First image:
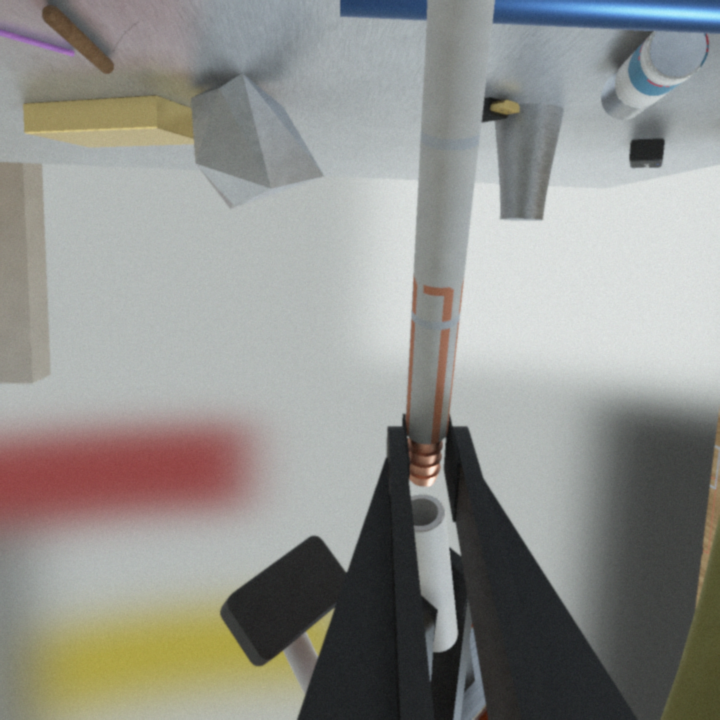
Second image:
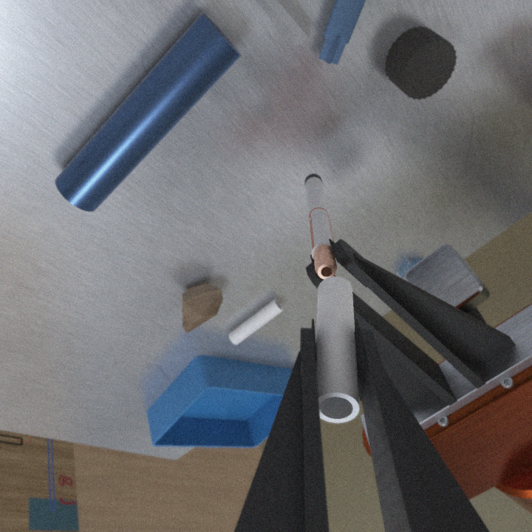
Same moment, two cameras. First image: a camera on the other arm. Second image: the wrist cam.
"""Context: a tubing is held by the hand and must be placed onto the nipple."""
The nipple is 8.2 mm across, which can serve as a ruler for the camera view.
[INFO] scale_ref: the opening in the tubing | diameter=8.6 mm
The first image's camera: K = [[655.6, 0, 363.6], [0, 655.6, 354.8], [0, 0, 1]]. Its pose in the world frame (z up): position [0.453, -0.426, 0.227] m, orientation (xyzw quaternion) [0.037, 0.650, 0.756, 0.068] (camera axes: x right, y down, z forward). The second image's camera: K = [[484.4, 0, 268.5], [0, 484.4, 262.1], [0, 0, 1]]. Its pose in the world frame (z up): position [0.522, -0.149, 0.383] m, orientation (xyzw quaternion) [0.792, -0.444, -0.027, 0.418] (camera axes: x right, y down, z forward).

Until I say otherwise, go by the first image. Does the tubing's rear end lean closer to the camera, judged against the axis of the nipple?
Yes

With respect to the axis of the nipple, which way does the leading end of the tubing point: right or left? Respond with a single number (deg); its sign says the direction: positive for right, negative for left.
-8

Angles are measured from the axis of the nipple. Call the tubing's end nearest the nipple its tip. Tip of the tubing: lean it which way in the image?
Right

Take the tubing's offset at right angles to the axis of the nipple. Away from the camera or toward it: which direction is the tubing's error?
Toward the camera.
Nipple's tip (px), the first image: x=422, y=476
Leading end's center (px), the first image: x=420, y=512
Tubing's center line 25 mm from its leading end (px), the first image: x=429, y=575
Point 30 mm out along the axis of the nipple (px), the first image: x=416, y=552
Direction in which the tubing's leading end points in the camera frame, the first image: [-0.14, -0.81, -0.57]
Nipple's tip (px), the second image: x=326, y=271
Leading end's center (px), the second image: x=335, y=289
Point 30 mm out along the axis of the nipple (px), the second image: x=333, y=317
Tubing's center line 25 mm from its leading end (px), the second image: x=335, y=339
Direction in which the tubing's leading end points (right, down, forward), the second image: [0.11, -0.55, 0.83]
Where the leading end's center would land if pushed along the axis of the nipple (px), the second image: x=333, y=277
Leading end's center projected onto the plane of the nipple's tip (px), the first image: x=422, y=487

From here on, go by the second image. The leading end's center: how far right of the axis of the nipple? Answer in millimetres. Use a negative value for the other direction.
2.0

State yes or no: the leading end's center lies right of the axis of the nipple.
Yes

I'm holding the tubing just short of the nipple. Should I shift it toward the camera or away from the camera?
I should shift it toward the camera.

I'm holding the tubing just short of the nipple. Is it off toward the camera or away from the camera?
It's off away from the camera.
